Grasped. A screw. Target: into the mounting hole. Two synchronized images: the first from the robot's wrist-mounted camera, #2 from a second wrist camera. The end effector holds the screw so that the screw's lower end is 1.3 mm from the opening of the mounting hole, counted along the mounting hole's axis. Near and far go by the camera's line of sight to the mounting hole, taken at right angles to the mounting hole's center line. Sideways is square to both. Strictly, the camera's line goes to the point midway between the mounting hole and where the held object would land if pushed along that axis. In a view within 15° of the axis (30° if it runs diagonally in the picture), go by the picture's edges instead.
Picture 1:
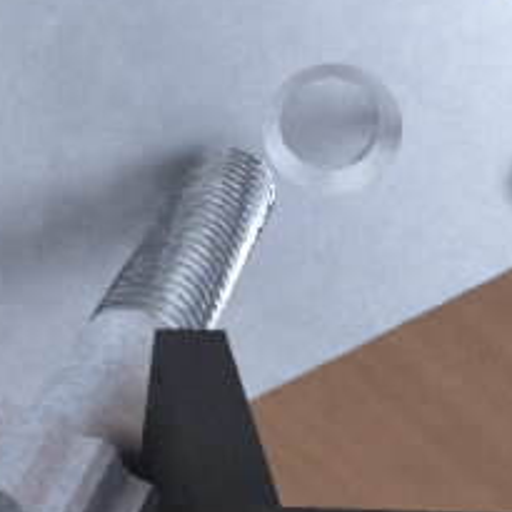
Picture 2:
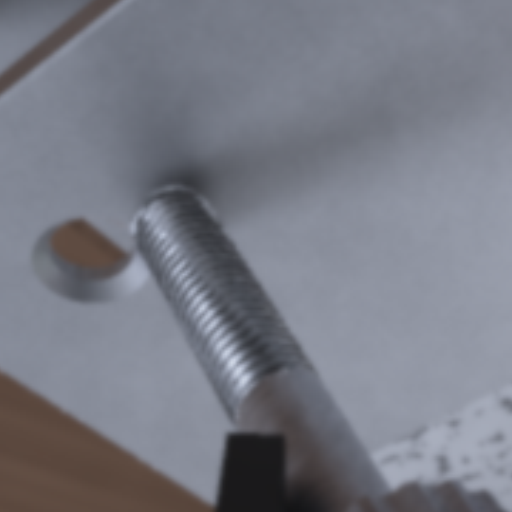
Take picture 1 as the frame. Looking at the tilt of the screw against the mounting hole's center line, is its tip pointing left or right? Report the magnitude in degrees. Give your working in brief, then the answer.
Tip at (231, 186)
30 mm back along its center line: (127, 366)
If it were straight, that would be at (259, 313)
The difference has a component of 145.1 px left
At about 15.07 px/mm, that's 145.1 / 15.07 = 9.6 mm
Its rear end leans asin(9.6 / 30) = 19° that way, so its tip points right
So: Right, 19°
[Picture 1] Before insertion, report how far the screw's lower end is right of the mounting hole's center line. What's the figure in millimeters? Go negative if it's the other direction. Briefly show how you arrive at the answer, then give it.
Tip at (231, 186), mounting hole at (331, 128)
Gap along the axis ≈ 1.3 mm
Pushed straight in, it lands at (230, 182)
Its miss has a component of 113.7 px left
Scale that way ≈ 11.79 px/mm
Offset = 113.7 / 11.79 = 9.6 mm
So: -9.6
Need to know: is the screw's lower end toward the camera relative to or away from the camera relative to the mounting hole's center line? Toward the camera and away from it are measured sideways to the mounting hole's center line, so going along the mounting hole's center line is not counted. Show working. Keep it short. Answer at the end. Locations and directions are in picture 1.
Picture 1: tip at (231, 186), mounting hole at (331, 128)
Picture 2: tip at (170, 221), mounting hole at (92, 261)
Let g be the gap along the axis, d the offset away from picture 1's camera, and s the offset to the right in picture 1
s ≈ -9.6 mm
In picture 1 it looks 0.4 mm out along the axis: 0.26 g + 0.95 d + 0.15 s = 0.4
In picture 2 it looks -3.7 mm out along the axis: 0.7 g - 0.6 d + 0.38 s = -3.7
Solving: g = 1.3 mm, d = 1.6 mm
So: Away
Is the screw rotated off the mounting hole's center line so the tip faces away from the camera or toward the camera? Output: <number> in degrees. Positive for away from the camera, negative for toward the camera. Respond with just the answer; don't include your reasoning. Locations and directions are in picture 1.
-3
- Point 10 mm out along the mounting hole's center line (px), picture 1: (348, 158)
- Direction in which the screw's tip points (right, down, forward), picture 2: [-0.36, -0.67, 0.65]
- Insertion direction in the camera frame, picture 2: [-0.10, -0.84, 0.54]
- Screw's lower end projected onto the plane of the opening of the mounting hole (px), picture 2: (169, 211)
